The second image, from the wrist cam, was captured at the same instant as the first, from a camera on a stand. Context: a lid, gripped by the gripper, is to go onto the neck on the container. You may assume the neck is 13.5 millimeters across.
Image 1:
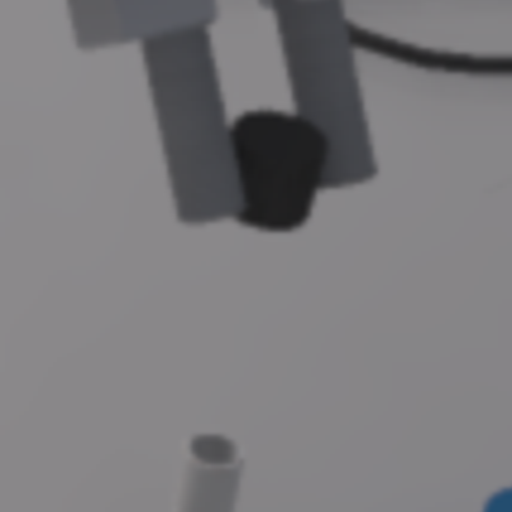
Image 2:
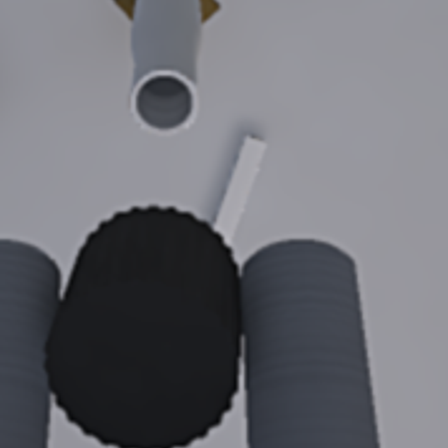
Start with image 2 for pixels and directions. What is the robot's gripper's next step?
Swing the lid's tail end 4.2° right, pivoting on its leading end. Move the lid 1 mm farther from the camera. Then guide it straight on.
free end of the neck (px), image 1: (214, 449)
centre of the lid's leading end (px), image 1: (262, 204)
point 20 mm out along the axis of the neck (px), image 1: (227, 378)
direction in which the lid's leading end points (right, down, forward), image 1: [-0.16, 0.84, 0.53]
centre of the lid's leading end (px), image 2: (156, 282)
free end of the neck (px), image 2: (164, 102)
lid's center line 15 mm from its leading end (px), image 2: (143, 357)
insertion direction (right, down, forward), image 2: [0.00, -0.24, 0.97]
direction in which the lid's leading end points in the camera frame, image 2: [0.07, -0.24, 0.97]
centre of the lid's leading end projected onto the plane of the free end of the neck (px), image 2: (163, 98)
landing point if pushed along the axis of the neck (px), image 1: (216, 451)
